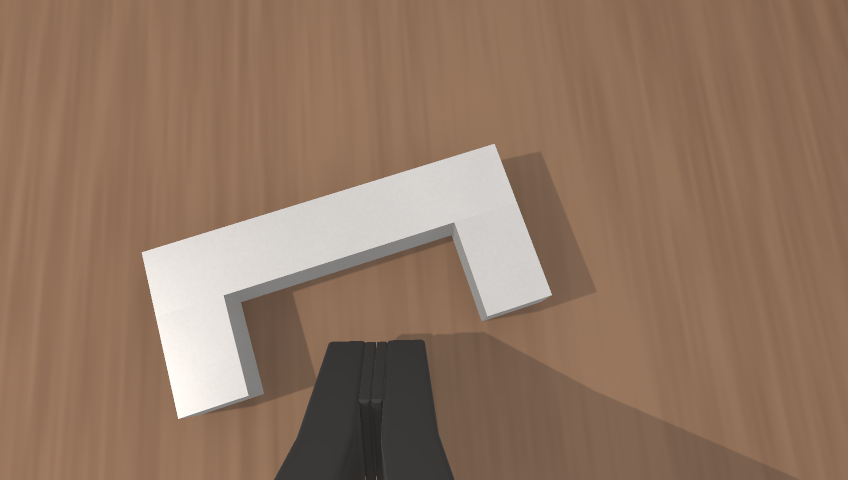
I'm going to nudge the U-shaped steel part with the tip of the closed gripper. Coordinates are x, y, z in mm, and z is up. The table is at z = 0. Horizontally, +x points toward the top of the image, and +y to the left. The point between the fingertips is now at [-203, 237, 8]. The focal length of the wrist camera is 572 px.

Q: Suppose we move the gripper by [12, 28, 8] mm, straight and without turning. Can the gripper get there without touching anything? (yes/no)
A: no

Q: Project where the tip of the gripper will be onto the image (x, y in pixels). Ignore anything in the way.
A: [250, 322]
